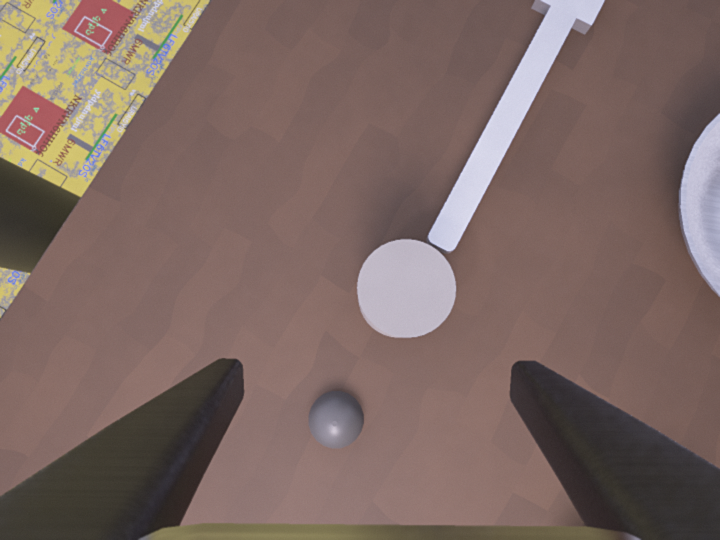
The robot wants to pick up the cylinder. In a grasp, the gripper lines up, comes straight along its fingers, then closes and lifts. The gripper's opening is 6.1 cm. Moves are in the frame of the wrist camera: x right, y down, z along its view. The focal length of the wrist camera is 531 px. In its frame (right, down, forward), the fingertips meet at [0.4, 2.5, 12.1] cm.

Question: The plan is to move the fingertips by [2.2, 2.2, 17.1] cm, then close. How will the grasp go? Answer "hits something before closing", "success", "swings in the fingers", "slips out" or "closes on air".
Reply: closes on air

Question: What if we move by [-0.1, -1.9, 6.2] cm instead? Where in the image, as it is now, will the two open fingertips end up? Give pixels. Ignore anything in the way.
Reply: [279, 287] and [456, 288]

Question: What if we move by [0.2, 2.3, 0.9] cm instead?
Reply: [260, 466] and [509, 468]
